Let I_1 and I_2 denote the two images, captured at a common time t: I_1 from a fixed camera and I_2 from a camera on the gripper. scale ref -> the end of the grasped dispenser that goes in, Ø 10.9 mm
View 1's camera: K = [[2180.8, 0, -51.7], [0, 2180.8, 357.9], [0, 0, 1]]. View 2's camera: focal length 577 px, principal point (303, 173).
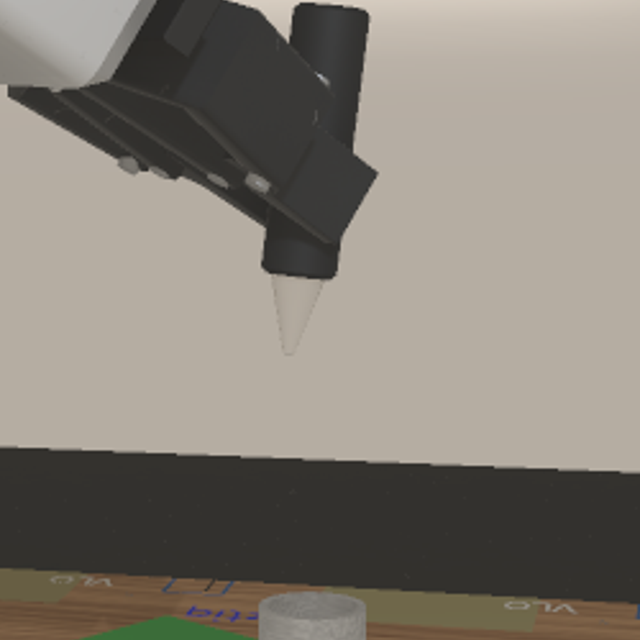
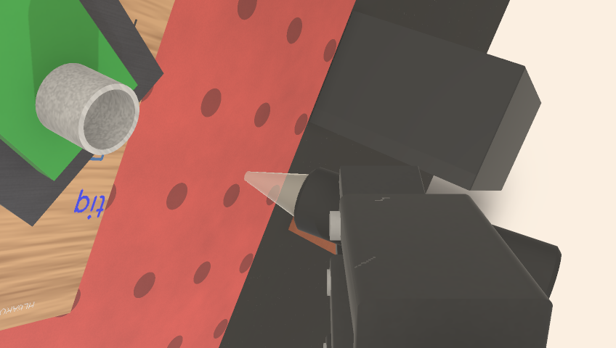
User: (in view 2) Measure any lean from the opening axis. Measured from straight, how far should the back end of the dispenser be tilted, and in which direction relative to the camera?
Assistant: 5°, toward the camera
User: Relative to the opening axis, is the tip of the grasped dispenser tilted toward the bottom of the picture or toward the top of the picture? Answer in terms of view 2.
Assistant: Down
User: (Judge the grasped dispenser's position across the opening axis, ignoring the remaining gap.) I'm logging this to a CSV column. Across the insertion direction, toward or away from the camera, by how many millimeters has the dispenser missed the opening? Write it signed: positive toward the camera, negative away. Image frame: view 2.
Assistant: 6
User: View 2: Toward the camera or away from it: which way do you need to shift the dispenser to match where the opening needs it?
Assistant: Away
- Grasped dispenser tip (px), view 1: (288, 353)
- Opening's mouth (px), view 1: (312, 605)
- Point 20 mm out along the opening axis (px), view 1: (312, 508)
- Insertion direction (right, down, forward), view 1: [0.03, 0.99, 0.15]
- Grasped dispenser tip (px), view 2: (246, 175)
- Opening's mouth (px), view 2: (110, 119)
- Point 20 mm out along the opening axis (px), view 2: (161, 146)
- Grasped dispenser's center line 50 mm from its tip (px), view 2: (454, 249)
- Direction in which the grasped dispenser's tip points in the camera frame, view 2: [-0.90, -0.31, 0.32]
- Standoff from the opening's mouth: 51 mm
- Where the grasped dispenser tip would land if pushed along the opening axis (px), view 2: (100, 102)
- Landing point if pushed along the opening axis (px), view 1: (289, 598)
